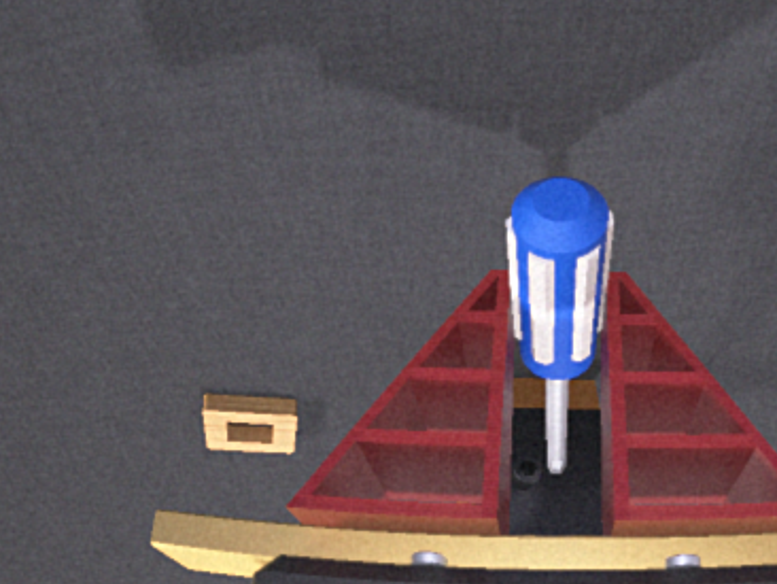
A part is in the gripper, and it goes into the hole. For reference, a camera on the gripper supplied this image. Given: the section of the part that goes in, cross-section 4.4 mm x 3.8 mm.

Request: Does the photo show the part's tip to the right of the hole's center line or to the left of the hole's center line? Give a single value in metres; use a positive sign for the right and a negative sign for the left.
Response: 0.0069
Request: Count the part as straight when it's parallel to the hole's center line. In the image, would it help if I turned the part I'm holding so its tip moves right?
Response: No
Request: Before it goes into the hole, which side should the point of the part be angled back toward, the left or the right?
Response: It should be angled back toward the left.
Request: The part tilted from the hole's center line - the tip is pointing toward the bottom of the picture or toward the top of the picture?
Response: Up
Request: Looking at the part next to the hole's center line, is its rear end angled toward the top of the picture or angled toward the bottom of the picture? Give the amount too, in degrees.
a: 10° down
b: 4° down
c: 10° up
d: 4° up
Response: b
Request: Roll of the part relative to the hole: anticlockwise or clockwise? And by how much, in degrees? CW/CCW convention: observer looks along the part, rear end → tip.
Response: Unclear from this view: somewhere between 34° clockwise and 2° clockwise. I'd look again from closer, or from another side.
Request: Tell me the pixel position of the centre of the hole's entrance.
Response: (528, 467)
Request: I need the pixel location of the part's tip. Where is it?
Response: (556, 467)
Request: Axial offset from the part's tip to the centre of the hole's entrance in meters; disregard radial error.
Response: 0.0017 m
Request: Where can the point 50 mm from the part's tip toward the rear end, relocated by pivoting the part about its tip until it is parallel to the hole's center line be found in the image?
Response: (636, 373)
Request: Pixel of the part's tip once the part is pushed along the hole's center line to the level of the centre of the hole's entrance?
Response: (554, 469)
